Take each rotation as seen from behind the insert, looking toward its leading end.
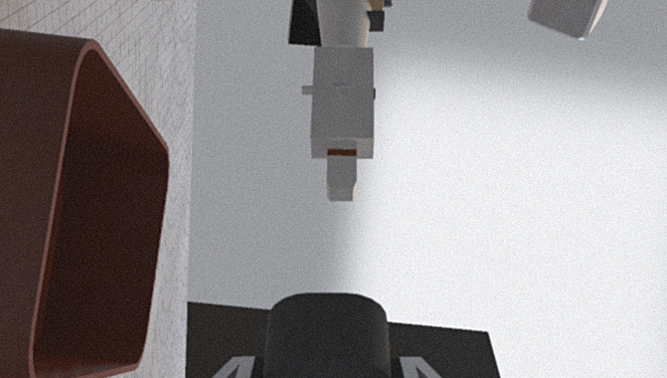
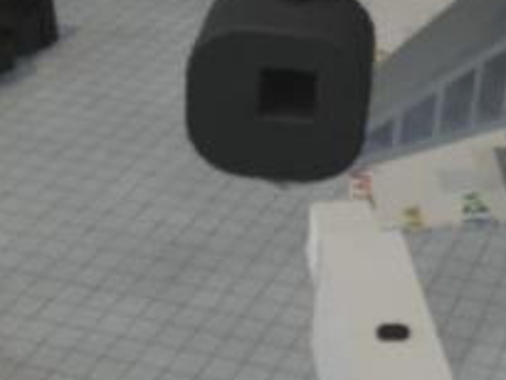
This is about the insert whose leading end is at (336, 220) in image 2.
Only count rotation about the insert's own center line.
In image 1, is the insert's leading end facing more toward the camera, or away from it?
Toward
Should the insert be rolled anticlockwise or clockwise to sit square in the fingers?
Anticlockwise
